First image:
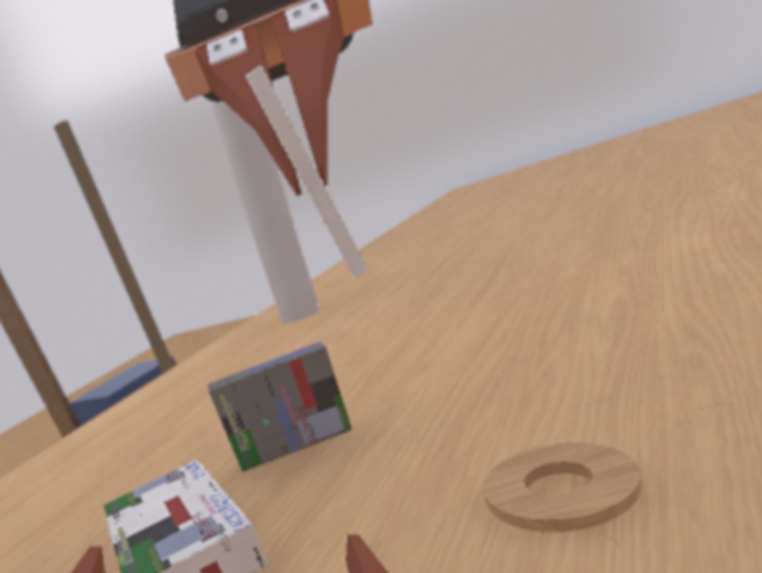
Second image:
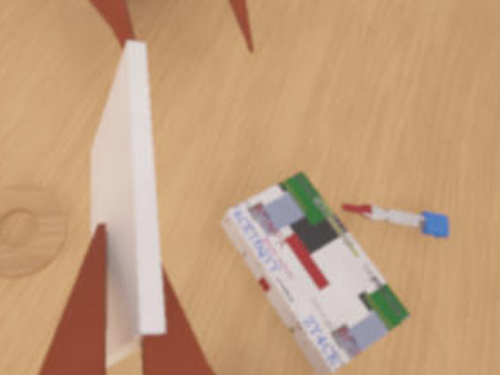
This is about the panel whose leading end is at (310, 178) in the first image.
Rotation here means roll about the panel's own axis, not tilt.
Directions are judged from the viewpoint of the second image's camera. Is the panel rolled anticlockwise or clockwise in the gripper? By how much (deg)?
Clockwise, 12°
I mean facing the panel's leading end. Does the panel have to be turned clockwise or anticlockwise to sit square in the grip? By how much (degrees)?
Clockwise, 12°
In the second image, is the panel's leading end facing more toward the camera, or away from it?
Away
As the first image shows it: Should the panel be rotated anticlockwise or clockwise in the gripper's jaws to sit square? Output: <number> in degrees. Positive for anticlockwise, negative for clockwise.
-12
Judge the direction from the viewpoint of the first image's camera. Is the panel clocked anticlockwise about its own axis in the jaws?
Yes
